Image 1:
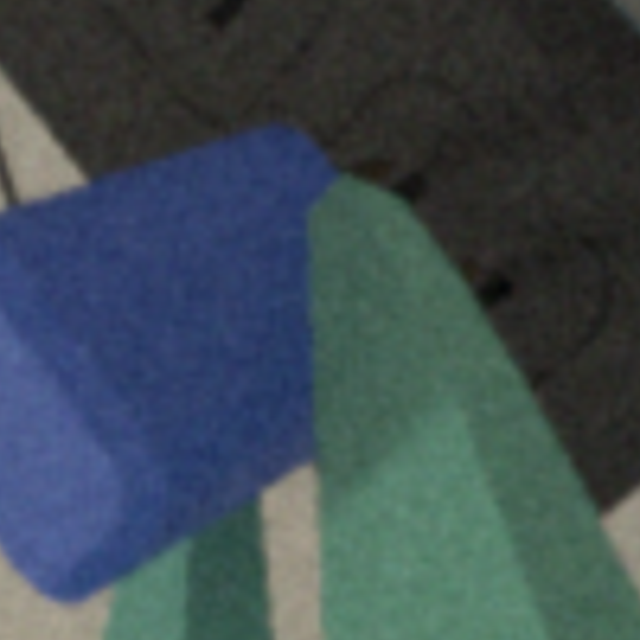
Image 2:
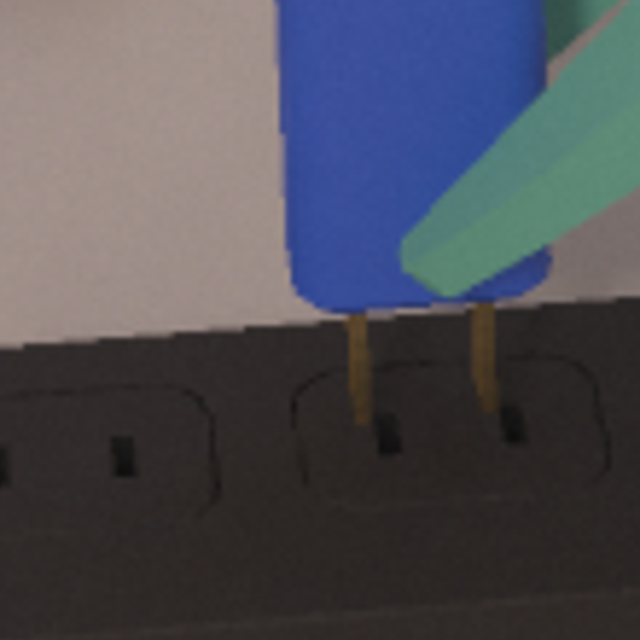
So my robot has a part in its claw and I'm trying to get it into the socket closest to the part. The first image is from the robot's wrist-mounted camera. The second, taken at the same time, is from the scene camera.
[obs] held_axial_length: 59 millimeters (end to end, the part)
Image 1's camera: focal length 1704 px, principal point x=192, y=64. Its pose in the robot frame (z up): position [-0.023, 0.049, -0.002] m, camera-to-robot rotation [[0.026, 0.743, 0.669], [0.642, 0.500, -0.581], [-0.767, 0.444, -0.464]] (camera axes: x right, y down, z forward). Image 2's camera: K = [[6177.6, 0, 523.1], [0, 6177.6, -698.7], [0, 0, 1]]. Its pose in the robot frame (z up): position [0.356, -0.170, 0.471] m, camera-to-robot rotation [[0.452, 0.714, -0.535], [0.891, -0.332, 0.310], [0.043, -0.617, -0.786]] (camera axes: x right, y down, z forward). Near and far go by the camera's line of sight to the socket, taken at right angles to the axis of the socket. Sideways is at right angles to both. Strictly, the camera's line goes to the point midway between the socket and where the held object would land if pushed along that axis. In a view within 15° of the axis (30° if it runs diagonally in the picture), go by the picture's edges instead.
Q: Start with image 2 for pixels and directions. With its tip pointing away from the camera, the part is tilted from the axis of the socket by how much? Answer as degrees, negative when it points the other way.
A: 0
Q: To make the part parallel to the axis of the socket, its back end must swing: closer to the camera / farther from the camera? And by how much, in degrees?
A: 0 degrees
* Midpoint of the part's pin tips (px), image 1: x=412, y=231
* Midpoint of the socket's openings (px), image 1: x=441, y=249
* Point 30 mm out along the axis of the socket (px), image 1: x=271, y=334
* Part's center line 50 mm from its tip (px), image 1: x=76, y=383
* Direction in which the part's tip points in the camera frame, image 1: [0.59, -0.14, 0.80]
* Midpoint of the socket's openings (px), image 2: x=450, y=429
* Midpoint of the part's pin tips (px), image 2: x=423, y=403
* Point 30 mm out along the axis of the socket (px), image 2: x=444, y=175
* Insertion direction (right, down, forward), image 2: [0.01, 0.91, 0.41]
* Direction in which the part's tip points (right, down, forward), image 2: [0.02, 0.91, 0.41]
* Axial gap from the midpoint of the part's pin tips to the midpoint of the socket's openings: 3.0 mm
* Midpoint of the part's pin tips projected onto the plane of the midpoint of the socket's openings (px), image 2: x=423, y=428
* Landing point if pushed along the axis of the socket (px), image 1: x=427, y=224
